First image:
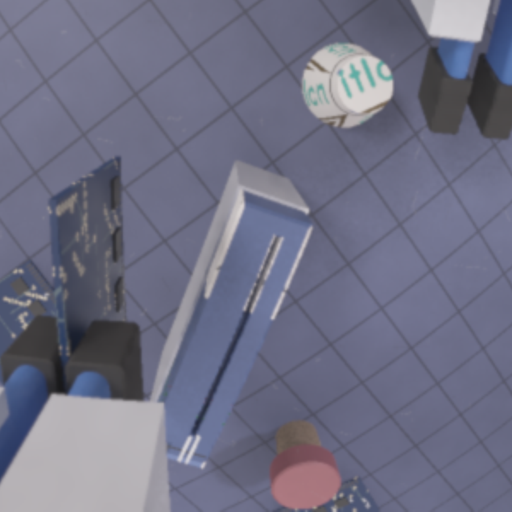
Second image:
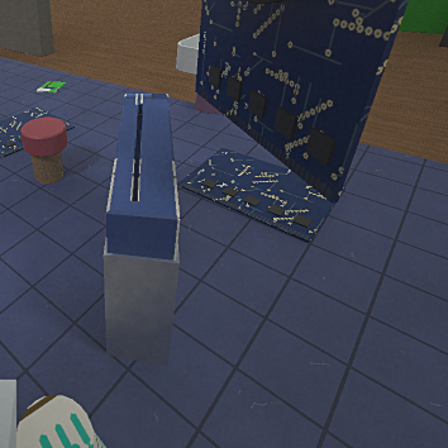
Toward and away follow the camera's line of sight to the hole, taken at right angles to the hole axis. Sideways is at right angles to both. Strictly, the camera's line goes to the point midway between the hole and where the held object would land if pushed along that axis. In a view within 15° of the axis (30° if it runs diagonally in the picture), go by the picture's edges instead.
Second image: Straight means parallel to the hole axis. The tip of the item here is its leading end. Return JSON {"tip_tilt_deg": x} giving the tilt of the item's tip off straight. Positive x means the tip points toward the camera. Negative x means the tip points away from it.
{"tip_tilt_deg": -1.9}
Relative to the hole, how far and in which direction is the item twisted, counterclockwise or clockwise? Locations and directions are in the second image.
It's twisted 20.1° counterclockwise.
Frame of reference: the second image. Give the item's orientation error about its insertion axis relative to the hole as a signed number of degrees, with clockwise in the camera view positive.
-20.1°
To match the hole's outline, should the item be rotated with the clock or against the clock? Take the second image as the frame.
with
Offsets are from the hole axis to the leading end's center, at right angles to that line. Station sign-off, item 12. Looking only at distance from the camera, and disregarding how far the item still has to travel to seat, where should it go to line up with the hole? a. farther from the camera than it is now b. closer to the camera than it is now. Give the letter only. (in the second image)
a
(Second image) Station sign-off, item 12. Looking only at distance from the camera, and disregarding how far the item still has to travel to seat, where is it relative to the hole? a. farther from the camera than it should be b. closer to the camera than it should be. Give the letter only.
b
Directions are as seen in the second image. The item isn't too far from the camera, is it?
No, it isn't.
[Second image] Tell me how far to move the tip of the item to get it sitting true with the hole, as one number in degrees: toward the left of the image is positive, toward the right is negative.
1.5°
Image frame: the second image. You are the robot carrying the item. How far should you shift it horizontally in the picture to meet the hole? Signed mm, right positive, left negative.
-39.9 mm
